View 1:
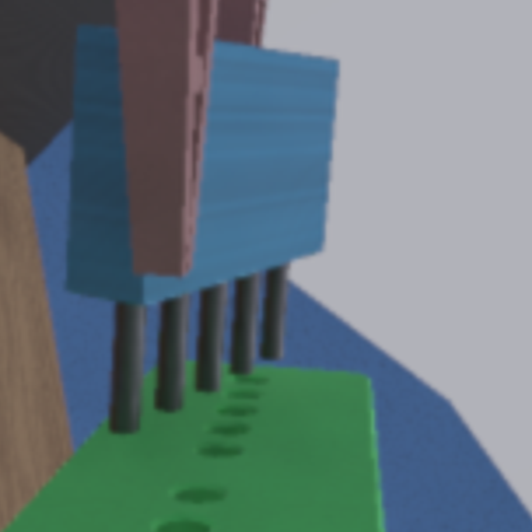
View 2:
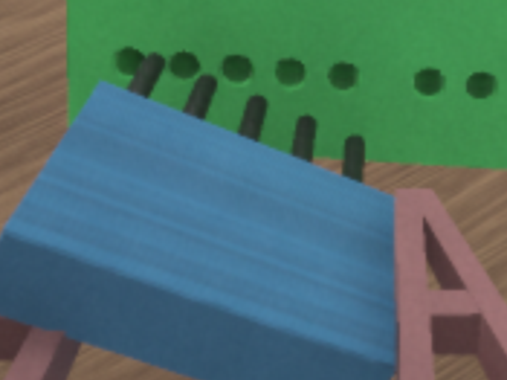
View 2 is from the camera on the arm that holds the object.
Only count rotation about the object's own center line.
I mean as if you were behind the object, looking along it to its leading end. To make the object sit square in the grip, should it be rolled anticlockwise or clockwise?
Anticlockwise
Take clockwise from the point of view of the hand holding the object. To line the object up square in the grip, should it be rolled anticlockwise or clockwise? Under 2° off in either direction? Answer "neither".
Anticlockwise
